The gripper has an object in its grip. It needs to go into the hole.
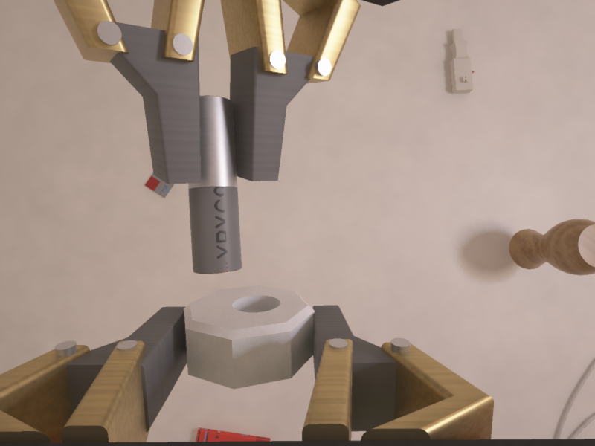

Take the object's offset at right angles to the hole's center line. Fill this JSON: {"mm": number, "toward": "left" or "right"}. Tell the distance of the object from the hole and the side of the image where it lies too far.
{"mm": 11.4, "toward": "left"}
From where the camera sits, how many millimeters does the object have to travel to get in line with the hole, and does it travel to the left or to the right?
11.4 mm, to the right
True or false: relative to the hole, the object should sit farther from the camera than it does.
True
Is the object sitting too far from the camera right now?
No
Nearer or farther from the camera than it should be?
nearer
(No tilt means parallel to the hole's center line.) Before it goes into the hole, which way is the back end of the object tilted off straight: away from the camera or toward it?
The back end is tilted 7.6° away from the camera.
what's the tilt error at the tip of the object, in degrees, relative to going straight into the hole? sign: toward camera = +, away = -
+7.6°
